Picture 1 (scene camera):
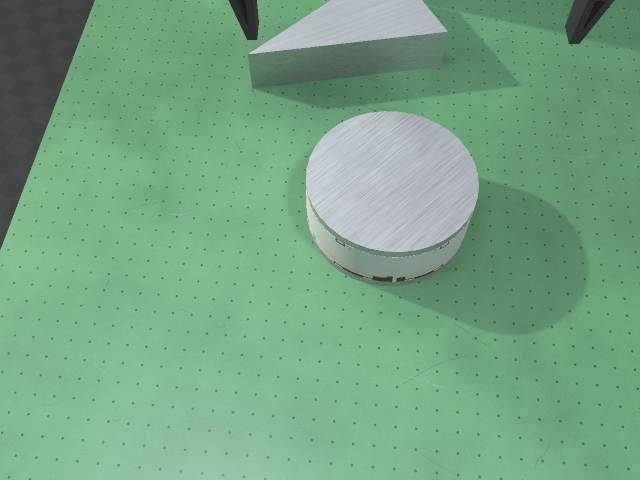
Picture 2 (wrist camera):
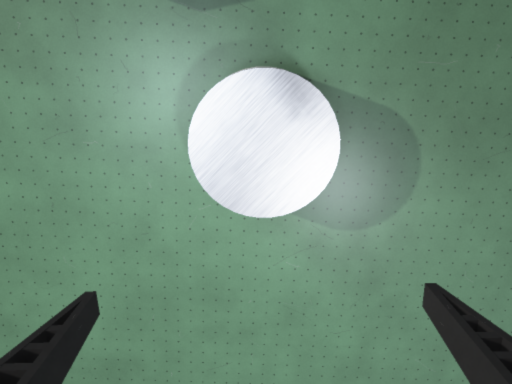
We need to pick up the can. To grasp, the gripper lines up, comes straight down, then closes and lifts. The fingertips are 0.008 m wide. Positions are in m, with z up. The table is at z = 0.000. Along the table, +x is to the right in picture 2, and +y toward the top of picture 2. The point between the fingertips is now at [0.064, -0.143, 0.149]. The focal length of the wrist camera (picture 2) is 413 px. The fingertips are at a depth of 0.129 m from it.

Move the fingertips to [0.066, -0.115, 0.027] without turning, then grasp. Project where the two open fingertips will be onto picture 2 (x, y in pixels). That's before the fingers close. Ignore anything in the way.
[172, 139] and [350, 135]

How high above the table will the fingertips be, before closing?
0.027 m

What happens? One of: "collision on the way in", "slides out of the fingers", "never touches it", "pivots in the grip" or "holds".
holds
